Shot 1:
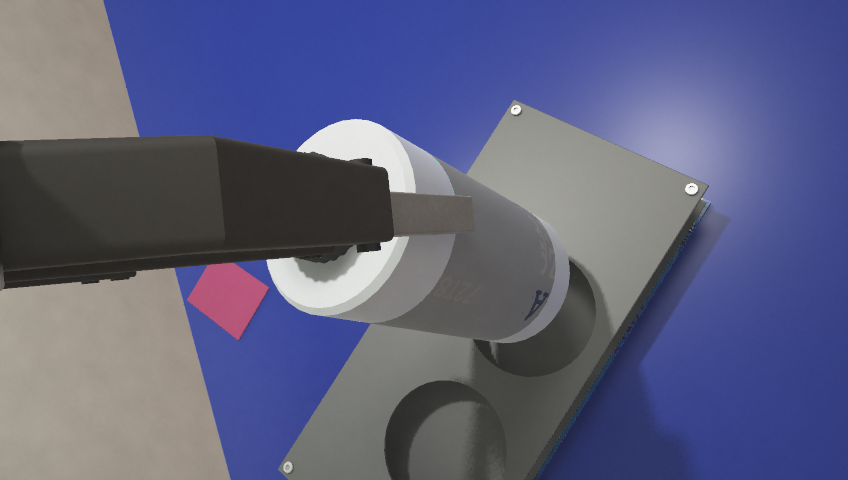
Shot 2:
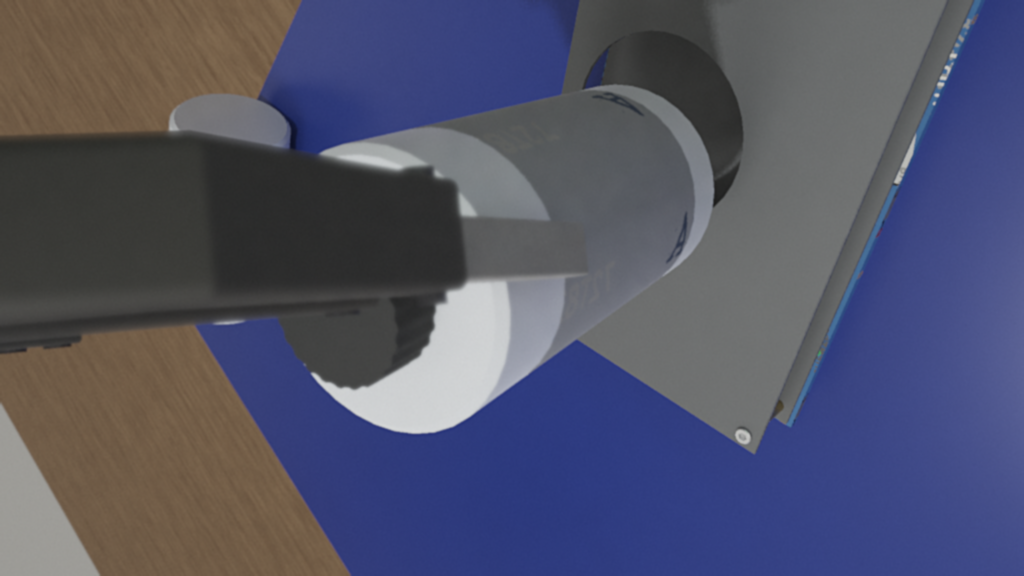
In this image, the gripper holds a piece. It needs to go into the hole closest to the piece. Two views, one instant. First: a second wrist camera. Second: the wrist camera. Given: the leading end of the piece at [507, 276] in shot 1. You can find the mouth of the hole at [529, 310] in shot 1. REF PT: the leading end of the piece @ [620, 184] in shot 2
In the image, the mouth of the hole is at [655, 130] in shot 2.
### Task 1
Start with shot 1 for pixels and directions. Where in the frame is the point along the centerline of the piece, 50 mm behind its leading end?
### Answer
[449, 255]
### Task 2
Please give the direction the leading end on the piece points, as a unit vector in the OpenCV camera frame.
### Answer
[0.56, 0.21, 0.80]
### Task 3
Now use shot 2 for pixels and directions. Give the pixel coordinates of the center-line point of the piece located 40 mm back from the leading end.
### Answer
[558, 212]
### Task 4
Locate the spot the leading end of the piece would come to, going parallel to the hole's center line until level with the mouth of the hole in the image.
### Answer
[671, 161]
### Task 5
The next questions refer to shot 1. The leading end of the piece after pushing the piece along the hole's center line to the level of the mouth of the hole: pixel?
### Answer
[522, 288]
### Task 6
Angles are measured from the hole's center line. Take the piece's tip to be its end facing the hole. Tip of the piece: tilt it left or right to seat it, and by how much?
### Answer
Left by 12°
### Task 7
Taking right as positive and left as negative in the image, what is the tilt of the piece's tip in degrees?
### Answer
12°
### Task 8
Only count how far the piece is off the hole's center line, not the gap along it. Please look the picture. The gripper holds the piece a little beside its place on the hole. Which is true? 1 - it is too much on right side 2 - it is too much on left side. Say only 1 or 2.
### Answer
2
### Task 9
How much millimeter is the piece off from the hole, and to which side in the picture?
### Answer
2.9 mm to the left
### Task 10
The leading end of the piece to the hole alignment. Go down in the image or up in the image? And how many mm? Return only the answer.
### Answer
down, 11.2 mm
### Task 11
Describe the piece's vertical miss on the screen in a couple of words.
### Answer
Too far up
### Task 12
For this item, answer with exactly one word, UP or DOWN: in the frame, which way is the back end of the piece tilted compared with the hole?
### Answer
DOWN
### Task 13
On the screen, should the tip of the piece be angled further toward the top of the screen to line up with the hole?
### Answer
No
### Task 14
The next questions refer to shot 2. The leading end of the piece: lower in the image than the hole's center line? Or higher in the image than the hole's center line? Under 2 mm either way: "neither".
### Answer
lower
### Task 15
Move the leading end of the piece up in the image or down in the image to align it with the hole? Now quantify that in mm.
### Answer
up, 11.5 mm
